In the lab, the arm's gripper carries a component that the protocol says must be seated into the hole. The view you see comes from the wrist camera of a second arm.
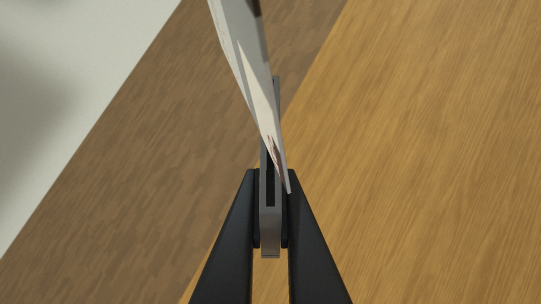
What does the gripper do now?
Swing the component's rear end 7 degrees right and 5 degrees away from the camera, pivoting on its leading end. Twist it 21 degrees clockwise, as seen from its rear end. Shift the component 5.5 mm right and 11.8 mm away from the camera. Then guide it straight in.
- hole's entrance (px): [270, 134]
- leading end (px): [251, 110]
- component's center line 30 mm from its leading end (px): [228, 21]
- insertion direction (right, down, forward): [0.00, 0.58, 0.81]
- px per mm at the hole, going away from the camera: 2.3
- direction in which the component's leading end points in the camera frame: [0.12, 0.50, 0.86]
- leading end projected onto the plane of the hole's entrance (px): [254, 163]
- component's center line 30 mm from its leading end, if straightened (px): [245, 11]
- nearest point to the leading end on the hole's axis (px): [270, 79]
